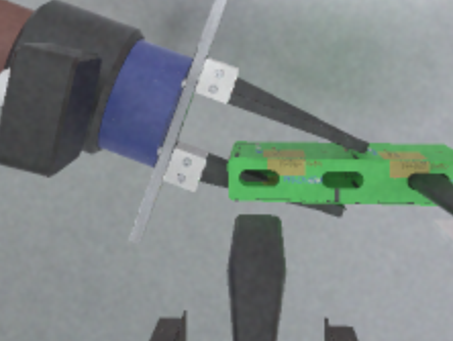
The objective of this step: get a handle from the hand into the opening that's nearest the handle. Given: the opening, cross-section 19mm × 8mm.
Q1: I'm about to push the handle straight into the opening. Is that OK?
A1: Yes. It's lined up and straight, so slide it straight in.

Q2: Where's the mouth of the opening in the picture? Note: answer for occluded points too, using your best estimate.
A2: (259, 178)

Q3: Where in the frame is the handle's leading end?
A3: (258, 218)

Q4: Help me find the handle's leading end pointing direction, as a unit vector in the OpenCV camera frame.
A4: [0.11, -0.04, 0.99]

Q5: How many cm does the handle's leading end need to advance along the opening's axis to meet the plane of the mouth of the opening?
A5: Can't tell exactly when looking along the axis: probably 4.90 to 7.70 cm. A side view would settle it.

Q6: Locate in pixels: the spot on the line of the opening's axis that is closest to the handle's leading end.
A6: (258, 218)

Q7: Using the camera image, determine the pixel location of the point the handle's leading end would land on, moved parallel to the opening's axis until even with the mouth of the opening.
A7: (259, 178)
